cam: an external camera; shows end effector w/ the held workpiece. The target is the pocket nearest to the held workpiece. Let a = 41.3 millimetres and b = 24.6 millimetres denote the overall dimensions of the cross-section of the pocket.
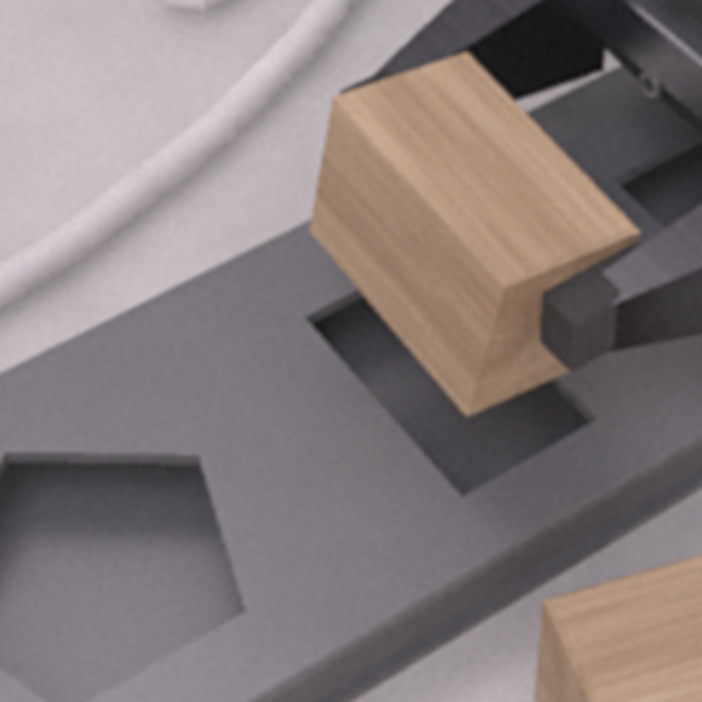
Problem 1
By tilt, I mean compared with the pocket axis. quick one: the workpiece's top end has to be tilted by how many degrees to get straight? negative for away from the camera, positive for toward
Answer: +3°

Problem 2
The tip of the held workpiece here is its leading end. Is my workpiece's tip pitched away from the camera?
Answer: No.

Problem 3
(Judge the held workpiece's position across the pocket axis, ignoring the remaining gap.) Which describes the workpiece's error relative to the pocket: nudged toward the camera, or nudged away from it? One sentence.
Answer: It's nudged away from the camera.

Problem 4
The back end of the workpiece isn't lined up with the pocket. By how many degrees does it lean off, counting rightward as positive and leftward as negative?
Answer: +9°

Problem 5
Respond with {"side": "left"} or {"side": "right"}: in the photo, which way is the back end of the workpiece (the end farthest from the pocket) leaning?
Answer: {"side": "right"}
